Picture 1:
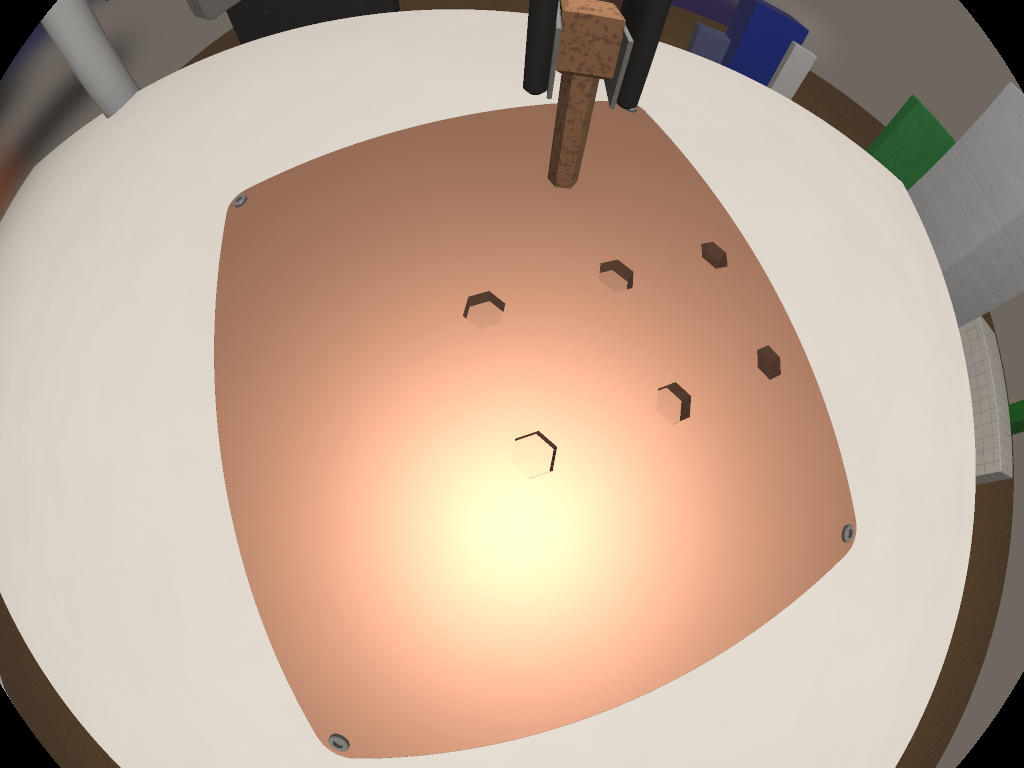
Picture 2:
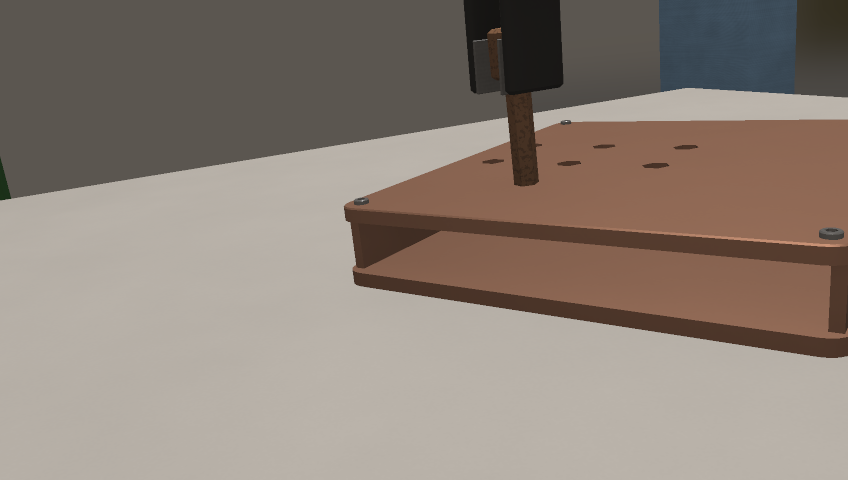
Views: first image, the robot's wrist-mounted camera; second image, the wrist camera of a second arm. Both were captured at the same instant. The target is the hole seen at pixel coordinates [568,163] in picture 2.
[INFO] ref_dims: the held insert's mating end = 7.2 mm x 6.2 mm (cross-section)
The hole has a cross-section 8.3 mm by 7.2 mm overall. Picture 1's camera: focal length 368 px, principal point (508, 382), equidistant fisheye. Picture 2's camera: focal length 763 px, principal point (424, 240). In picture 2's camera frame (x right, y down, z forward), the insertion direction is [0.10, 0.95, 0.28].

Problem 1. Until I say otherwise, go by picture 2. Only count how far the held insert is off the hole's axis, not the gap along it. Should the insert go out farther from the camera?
Yes
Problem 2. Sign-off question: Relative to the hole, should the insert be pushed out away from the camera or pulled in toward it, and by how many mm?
Out away from the camera, 25.5 mm
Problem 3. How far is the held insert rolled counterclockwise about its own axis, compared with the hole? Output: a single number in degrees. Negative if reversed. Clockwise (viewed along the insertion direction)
-23
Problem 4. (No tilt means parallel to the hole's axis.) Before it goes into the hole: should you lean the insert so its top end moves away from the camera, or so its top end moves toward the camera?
away
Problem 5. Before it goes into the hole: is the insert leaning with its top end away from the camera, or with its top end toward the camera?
toward
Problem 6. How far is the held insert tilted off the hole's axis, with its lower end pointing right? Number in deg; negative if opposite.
1
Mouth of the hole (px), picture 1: (616, 275)
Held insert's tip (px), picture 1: (562, 179)
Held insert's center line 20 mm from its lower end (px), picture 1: (574, 109)
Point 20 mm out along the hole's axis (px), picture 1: (650, 211)
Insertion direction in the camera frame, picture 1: [-0.03, 0.27, 0.96]
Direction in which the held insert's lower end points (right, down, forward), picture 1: [-0.02, 0.31, 0.95]
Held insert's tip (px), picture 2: (526, 183)
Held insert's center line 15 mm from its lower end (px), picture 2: (521, 131)
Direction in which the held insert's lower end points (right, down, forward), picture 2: [0.13, 0.94, 0.31]
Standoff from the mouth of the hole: 0.3 mm
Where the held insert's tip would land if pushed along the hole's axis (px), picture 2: (526, 184)
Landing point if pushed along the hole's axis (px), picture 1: (562, 180)
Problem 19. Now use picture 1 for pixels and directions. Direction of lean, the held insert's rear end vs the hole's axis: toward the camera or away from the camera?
Away
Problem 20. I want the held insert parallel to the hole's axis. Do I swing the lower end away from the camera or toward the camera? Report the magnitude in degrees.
2 degrees away
